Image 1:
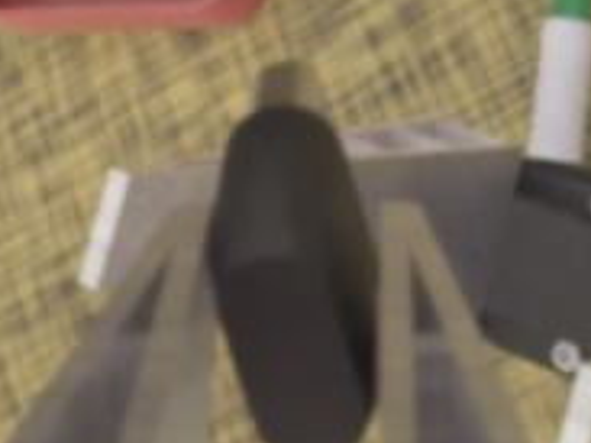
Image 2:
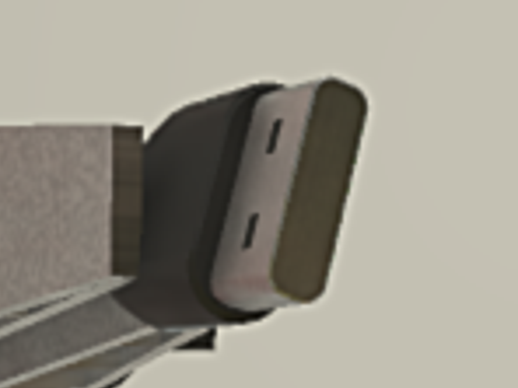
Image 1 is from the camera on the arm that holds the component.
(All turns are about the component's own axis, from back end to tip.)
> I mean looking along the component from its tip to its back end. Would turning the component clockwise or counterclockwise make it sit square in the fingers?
Counterclockwise
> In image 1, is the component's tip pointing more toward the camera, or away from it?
Away
